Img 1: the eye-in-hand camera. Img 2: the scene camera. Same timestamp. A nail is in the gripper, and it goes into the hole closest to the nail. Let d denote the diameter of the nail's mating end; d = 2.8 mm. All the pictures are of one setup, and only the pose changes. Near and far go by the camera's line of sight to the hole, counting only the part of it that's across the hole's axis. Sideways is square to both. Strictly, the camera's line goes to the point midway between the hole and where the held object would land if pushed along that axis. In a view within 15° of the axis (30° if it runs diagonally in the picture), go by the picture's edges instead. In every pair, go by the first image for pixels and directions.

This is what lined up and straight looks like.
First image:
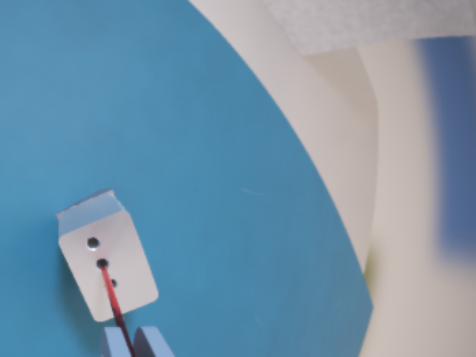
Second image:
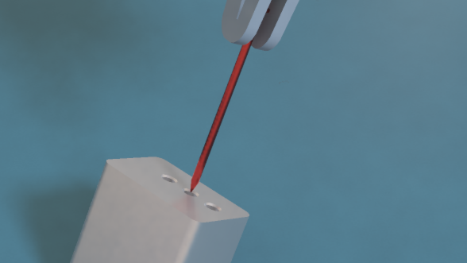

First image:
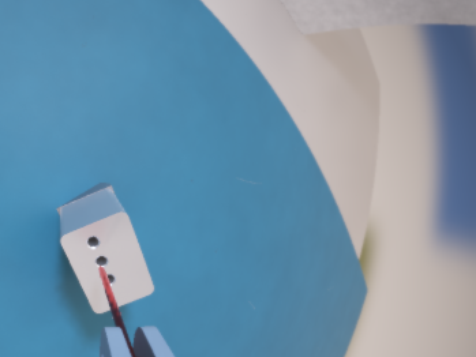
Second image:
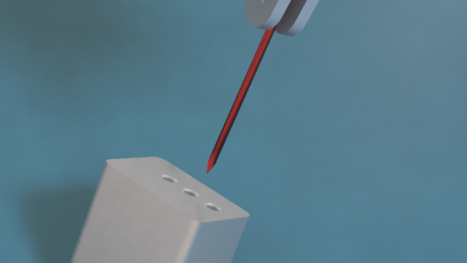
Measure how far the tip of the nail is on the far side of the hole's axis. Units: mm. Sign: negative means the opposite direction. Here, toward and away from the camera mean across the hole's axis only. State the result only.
-2.9

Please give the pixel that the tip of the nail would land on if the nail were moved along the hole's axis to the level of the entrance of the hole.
(97, 256)

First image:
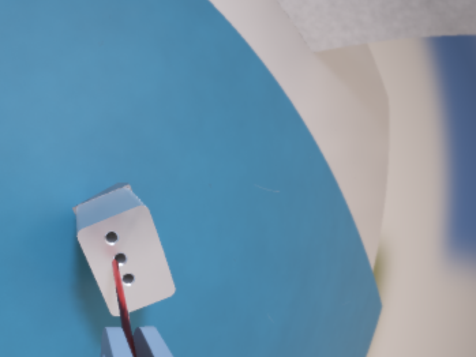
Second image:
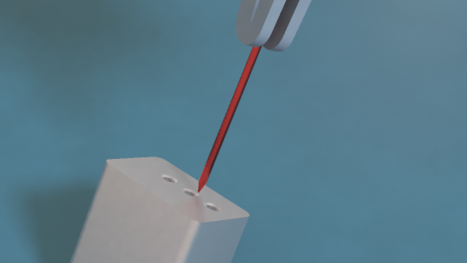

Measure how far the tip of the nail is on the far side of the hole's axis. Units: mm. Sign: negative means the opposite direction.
-1.2

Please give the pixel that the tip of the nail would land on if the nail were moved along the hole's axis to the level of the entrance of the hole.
(113, 258)
